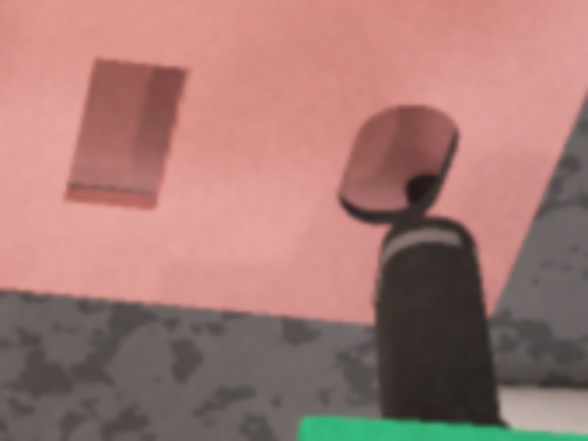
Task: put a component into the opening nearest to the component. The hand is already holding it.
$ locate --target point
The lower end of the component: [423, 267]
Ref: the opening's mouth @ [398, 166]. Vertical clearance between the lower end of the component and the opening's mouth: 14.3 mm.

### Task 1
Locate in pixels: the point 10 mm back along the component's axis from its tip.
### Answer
[434, 371]
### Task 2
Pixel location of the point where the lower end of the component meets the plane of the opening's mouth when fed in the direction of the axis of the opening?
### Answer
[398, 145]
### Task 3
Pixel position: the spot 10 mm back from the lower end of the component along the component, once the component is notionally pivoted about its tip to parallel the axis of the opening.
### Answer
[444, 368]
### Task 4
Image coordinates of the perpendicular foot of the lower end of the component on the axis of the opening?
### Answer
[422, 290]
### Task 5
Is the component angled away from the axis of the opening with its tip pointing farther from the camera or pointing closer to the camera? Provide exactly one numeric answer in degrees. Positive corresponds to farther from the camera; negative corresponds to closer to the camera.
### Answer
-2
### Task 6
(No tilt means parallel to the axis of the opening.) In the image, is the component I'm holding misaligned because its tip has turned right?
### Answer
Yes
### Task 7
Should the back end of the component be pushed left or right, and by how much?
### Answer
Right, 5°
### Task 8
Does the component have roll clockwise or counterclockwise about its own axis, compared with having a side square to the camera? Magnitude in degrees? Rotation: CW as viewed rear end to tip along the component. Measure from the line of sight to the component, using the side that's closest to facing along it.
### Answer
10 degrees clockwise
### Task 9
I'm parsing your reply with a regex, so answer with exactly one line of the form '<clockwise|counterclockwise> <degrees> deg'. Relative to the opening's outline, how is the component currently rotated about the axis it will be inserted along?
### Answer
counterclockwise 9 deg
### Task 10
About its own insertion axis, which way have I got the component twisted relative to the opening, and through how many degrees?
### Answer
Counterclockwise, through 9 degrees.
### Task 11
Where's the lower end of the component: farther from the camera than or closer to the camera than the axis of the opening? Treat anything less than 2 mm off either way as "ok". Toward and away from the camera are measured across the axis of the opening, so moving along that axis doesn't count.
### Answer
Closer
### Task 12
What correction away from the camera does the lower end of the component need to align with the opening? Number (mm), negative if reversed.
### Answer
3.1
